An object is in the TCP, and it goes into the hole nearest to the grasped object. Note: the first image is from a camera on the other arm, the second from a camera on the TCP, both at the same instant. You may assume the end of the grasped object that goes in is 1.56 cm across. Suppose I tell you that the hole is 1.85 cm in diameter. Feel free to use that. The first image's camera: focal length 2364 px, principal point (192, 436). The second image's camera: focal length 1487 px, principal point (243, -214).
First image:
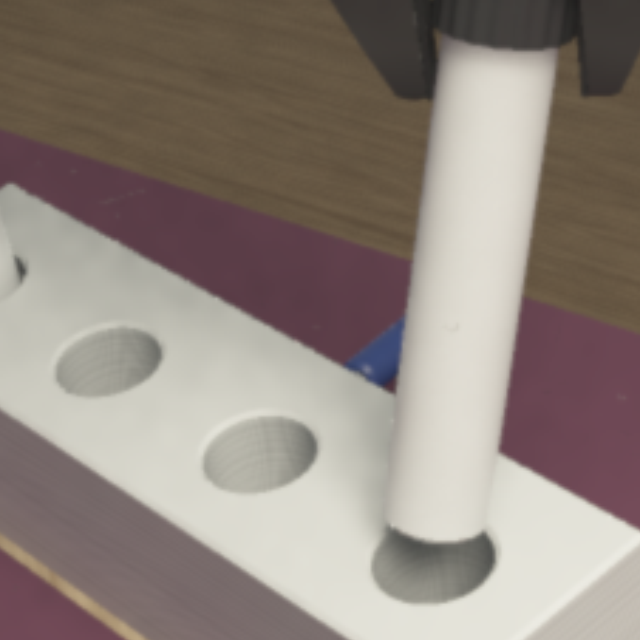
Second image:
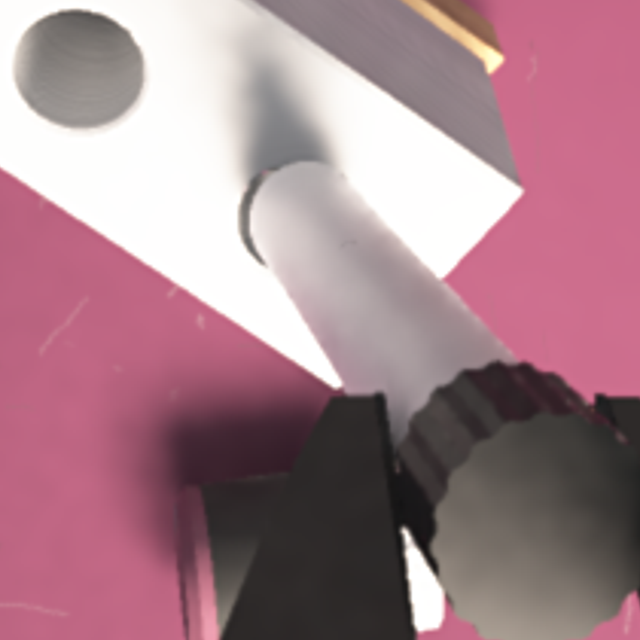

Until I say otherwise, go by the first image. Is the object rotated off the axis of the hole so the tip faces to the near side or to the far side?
Near side

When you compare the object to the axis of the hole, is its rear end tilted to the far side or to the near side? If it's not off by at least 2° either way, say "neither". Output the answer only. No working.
Far side

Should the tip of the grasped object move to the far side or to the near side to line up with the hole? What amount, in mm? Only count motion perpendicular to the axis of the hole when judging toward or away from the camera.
4 mm to the near side

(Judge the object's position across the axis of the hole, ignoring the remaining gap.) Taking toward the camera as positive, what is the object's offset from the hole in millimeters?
-4 mm

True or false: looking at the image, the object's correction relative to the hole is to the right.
False

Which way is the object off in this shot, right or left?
It's off to the right.

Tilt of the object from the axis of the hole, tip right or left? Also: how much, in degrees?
16° left

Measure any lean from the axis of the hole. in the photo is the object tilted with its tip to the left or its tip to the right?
left
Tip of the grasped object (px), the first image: (433, 520)
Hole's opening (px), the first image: (432, 556)
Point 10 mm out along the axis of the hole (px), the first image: (423, 506)
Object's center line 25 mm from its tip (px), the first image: (454, 367)
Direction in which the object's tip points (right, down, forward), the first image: [-0.07, 0.89, 0.46]
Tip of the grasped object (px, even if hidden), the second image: (303, 215)
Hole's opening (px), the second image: (301, 224)
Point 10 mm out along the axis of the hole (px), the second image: (302, 267)
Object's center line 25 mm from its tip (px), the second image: (351, 277)
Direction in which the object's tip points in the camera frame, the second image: [-0.19, -0.02, 0.98]
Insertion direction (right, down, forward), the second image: [0.02, -0.30, 0.96]
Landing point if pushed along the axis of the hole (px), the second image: (303, 200)
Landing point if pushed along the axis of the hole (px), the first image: (436, 537)

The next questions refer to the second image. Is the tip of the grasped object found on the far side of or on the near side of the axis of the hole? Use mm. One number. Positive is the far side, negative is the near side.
-4

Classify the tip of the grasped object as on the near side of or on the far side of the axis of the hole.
Near side
